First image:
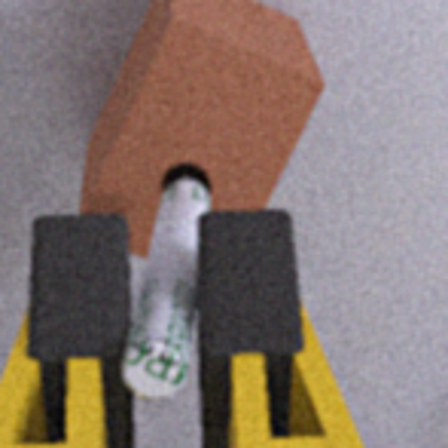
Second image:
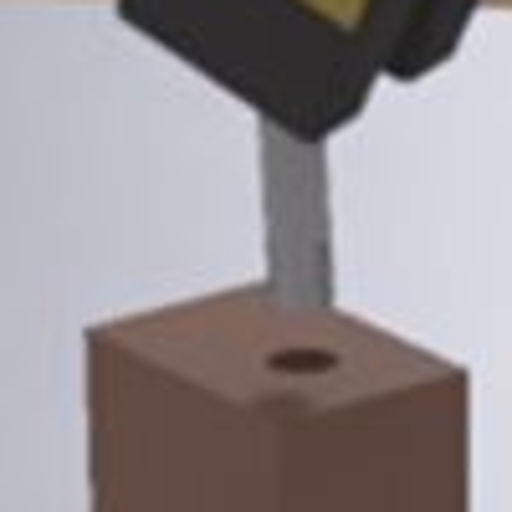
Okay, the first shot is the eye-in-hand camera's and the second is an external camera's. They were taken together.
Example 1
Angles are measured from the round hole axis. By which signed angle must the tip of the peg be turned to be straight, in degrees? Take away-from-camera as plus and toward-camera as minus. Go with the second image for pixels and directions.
-4°
